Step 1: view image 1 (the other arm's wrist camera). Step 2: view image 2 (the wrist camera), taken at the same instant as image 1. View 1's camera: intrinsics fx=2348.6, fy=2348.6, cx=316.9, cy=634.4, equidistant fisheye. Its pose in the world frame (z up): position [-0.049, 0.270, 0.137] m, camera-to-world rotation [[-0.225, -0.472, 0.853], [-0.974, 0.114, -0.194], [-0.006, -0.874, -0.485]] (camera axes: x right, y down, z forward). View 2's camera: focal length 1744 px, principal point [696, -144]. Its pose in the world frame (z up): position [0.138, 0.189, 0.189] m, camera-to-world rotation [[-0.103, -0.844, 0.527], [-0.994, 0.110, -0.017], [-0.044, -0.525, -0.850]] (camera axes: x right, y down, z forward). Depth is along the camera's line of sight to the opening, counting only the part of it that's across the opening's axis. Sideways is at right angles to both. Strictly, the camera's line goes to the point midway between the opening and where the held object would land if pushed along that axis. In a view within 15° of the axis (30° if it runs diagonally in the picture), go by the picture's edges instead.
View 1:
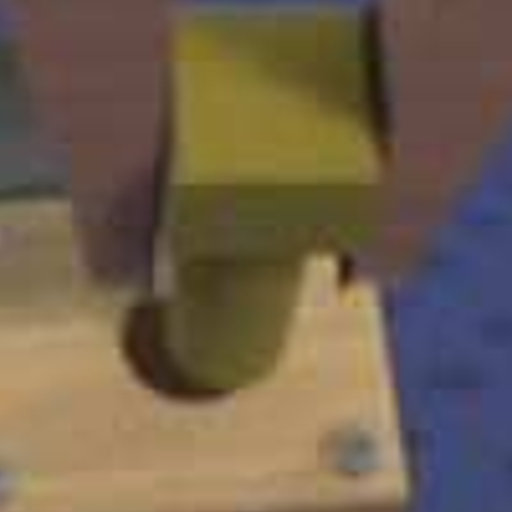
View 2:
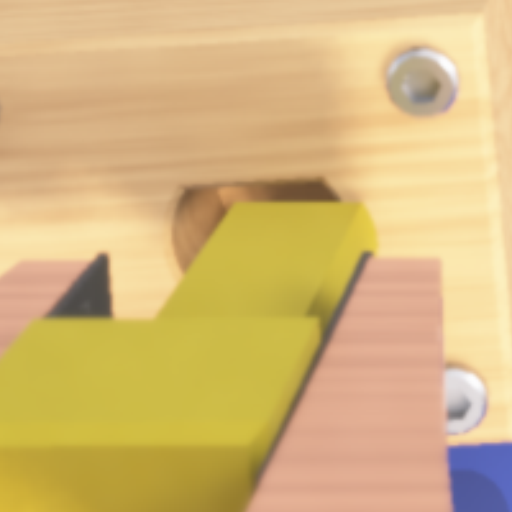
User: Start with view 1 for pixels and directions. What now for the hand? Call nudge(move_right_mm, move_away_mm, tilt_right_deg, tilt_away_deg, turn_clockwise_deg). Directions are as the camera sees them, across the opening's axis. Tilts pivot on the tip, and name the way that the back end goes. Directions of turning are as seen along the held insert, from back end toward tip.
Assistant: nudge(-4.0, -0.7, 0, 0, -3)

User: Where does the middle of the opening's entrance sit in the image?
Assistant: [191, 336]

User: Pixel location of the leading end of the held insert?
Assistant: [227, 335]

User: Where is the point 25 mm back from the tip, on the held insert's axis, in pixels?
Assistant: [245, 227]

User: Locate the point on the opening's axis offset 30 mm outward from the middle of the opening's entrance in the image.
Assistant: [209, 204]

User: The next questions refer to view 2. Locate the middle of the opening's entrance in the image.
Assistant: [257, 240]

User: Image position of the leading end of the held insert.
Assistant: [302, 241]

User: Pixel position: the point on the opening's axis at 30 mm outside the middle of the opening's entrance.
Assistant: [156, 401]

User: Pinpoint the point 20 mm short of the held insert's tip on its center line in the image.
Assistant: [245, 341]

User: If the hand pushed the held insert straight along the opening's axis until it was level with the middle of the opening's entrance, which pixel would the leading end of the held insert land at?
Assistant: [302, 240]

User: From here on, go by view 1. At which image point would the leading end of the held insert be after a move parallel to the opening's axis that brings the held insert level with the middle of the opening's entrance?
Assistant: [226, 335]
